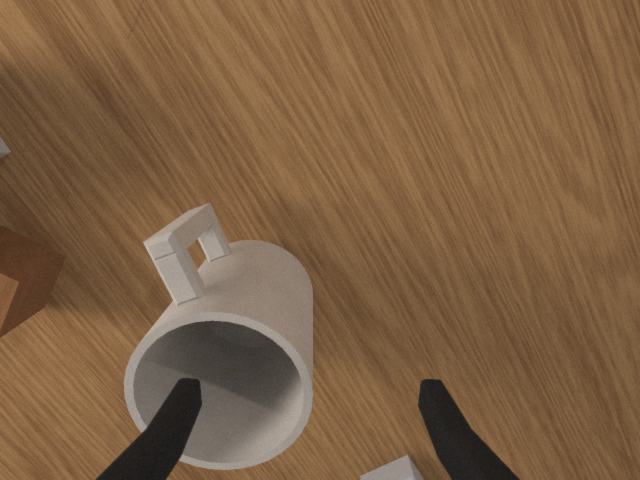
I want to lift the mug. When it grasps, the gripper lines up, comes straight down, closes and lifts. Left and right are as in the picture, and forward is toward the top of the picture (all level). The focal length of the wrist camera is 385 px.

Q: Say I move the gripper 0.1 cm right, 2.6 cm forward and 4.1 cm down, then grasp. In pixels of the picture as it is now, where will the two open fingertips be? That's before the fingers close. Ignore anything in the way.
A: (226, 273) and (400, 275)

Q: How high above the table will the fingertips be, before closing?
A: 6.4 cm

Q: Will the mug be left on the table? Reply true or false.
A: true

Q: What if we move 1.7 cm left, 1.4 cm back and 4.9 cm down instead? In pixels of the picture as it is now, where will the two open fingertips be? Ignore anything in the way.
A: (196, 348) and (352, 349)

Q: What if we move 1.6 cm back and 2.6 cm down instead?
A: (222, 383) and (399, 384)

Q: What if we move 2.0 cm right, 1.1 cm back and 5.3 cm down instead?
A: (277, 337) and (430, 338)

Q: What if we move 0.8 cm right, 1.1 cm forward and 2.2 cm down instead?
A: (237, 329) and (428, 330)
